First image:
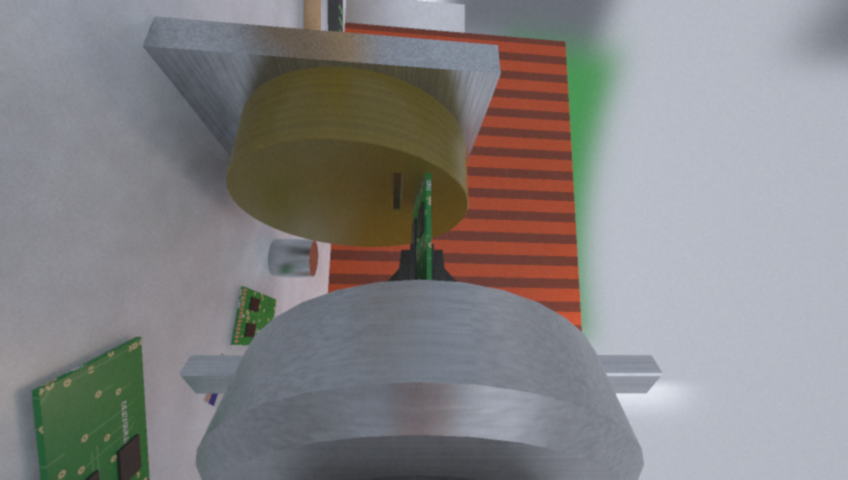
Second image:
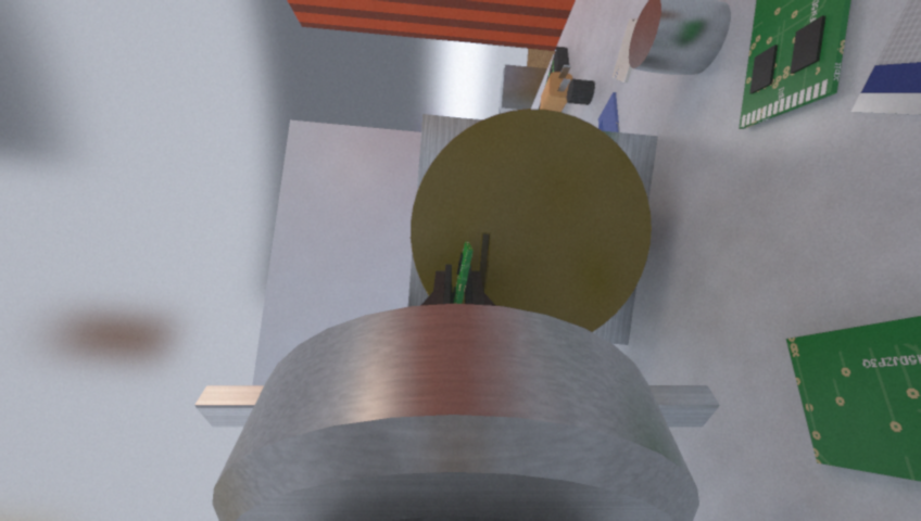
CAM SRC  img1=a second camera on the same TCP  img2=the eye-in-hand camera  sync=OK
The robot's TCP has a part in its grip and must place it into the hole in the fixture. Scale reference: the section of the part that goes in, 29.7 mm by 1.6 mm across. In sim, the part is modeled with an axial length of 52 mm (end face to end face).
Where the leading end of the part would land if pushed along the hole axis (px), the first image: (420, 191)
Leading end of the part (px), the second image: (459, 275)
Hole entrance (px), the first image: (396, 194)
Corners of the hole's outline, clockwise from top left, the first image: (393, 173), (401, 173), (399, 210), (393, 210)
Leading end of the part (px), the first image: (420, 191)
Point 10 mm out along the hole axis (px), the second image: (484, 273)
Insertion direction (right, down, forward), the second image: [0.00, -0.10, 1.00]
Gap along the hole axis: 0 mm
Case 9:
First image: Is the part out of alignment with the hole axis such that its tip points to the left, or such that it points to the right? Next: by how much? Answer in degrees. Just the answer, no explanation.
0 degrees
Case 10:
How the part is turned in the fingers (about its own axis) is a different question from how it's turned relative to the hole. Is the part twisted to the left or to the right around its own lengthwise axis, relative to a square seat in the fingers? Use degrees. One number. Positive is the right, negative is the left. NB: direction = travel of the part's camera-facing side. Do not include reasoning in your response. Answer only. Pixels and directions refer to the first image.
12
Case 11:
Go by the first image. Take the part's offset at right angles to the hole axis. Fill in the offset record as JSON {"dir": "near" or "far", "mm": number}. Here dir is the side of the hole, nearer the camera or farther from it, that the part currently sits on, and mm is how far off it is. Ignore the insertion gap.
{"dir": "near", "mm": 3}
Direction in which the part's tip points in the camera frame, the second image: [0.00, -0.10, 1.00]
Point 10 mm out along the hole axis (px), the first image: (396, 216)
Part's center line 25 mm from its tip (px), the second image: (459, 285)
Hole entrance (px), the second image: (483, 270)
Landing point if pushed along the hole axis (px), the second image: (459, 275)
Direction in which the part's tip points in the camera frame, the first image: [0.00, -0.94, 0.35]
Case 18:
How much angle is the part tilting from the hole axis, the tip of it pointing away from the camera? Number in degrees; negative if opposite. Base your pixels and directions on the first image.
0
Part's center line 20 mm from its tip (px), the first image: (420, 238)
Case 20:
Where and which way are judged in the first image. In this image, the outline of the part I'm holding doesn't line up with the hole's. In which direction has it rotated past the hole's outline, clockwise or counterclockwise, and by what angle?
Clockwise, 6°.
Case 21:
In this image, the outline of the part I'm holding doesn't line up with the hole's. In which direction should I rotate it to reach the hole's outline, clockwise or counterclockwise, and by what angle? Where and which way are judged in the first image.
Counterclockwise, 6°.
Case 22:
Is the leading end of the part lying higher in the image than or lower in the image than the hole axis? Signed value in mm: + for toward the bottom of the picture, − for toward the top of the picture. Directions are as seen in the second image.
2
